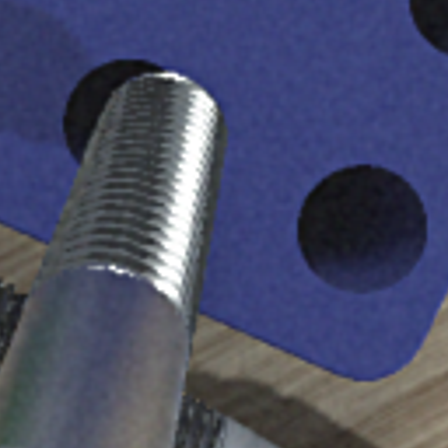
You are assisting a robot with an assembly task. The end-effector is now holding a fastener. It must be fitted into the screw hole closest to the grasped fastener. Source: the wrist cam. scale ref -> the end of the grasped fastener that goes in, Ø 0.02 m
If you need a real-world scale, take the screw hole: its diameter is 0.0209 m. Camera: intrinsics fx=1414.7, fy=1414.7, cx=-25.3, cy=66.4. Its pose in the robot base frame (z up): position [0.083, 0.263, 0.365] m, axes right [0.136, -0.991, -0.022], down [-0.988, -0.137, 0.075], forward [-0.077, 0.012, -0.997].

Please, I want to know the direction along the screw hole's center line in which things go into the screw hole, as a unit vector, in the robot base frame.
[0.00, 0.00, -1.00]
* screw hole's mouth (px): [128, 123]
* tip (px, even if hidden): [163, 129]
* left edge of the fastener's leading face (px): [105, 124]

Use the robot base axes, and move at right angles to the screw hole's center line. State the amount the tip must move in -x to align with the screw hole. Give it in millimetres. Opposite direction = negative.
0.6
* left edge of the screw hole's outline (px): [63, 123]

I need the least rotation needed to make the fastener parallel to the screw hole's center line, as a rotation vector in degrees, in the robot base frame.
[10, 17, 0]
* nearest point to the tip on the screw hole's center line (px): [132, 129]

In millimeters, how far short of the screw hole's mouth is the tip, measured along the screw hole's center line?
Unclear from nearly end-on: probably 0 to 24 mm. A side view would settle it.
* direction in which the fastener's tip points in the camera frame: [0.23, -0.34, 0.91]
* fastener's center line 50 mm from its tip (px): [119, 286]

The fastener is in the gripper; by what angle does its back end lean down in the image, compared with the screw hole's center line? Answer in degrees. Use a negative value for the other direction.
16
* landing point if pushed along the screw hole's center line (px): [158, 124]
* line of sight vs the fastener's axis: 23 deg

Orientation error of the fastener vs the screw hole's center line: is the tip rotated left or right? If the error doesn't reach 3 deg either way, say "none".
right

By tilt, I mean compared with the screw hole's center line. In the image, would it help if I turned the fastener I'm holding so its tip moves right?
No
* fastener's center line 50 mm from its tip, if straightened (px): [210, 179]

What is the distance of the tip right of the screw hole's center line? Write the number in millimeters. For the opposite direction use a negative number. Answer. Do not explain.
4.8

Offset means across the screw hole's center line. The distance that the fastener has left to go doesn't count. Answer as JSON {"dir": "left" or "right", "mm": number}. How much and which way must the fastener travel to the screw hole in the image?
{"dir": "left", "mm": 4.8}
